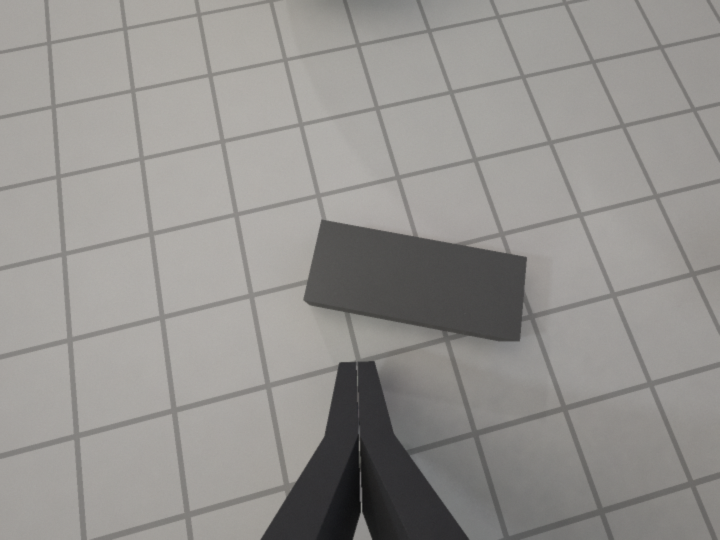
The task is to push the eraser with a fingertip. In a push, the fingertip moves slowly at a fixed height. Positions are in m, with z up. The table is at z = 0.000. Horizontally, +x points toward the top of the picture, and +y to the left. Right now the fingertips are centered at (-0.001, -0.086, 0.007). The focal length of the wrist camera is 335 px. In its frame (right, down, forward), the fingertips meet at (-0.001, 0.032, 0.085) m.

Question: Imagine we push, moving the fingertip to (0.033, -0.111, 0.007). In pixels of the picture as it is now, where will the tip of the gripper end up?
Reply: (448, 263)

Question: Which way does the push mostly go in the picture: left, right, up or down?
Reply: up

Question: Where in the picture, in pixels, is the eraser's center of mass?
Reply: (413, 282)

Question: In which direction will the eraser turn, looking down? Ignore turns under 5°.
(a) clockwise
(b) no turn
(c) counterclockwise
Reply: c

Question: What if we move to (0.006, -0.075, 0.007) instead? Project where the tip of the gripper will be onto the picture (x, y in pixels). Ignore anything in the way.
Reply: (315, 365)

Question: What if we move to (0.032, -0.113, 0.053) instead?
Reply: (555, 192)
